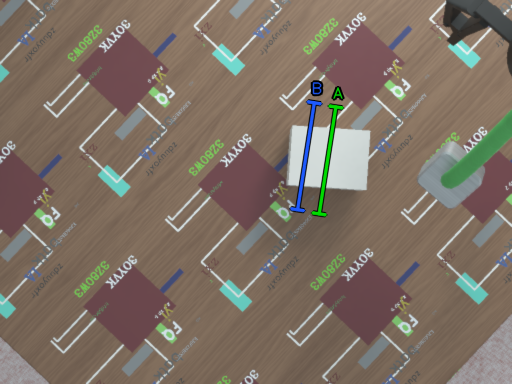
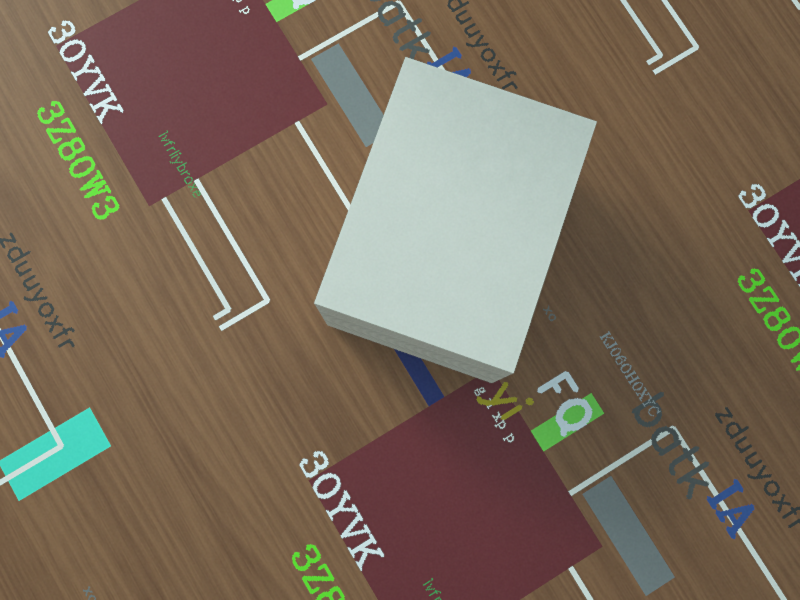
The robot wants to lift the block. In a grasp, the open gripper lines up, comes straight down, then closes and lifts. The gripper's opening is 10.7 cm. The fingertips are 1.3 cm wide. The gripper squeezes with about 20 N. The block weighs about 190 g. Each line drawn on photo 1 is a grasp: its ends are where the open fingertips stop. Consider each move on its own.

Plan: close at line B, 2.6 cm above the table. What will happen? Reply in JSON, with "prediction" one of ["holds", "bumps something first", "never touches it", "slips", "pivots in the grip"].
{"prediction": "holds"}

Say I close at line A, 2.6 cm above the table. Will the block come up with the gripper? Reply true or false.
true
